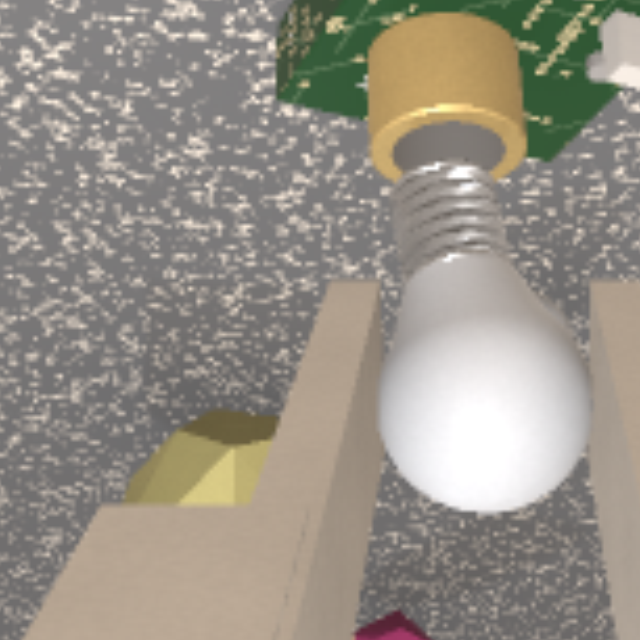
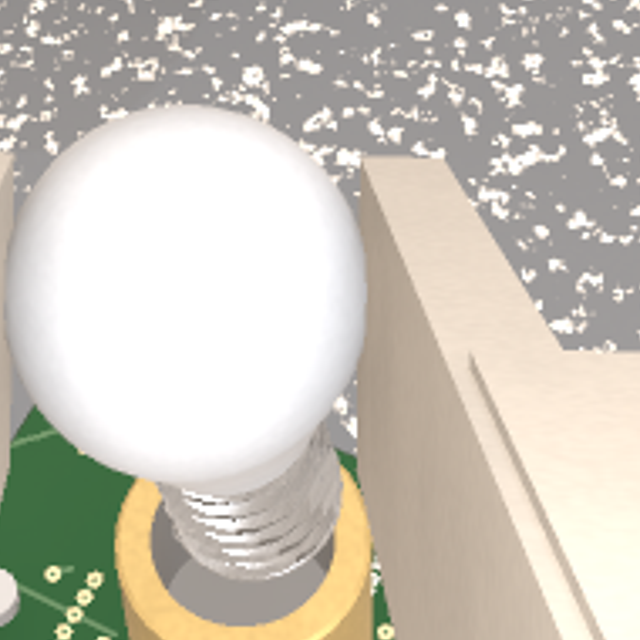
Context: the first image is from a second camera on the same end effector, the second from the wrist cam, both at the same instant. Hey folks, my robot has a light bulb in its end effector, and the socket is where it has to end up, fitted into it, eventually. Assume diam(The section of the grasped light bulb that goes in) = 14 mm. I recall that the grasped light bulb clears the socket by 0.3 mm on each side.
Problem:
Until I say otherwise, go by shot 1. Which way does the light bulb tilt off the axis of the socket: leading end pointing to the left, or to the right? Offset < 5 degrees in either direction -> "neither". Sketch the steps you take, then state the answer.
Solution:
Leading end at [440, 187]
30 mm back along its center line: [485, 402]
If it were straight, that would be at [453, 406]
The difference has a component of 32.8 px to the right
At about 8.6 px/mm, that's 32.8 / 8.6 = 3.8 mm
Its tail end leans asin(3.8 / 30) = 7° that way, so its leading end points to the left
Final answer: left
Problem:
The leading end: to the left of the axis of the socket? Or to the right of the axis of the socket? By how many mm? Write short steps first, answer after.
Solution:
Leading end at [440, 187], socket at [448, 153]
Gap along the axis ≈ 4.7 mm
Pushed straight in, it lands at [438, 155]
Its miss has a component of 10.7 px to the left
Scale that way ≈ 7.77 px/mm
Offset = 10.7 / 7.77 = 1.4 mm
Final answer: left, 1.4 mm
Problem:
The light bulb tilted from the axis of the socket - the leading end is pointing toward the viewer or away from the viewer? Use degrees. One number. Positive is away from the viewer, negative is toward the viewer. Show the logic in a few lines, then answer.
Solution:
If it were straight, the light bulb would be seen about 59° from end-on
It's seen about 59° from end-on
Its tail end leans 59 - 59 = 0°
Final answer: 0
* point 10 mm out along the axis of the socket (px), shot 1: [453, 219]
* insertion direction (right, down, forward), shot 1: [-0.07, -0.86, 0.51]
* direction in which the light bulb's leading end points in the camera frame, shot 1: [-0.19, -0.85, 0.50]
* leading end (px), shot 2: [257, 501]
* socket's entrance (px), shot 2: [242, 537]
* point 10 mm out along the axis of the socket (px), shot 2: [236, 474]
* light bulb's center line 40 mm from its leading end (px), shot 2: [156, 206]
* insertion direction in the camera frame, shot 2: [0.06, 0.71, 0.70]
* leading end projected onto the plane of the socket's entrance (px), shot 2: [260, 530]
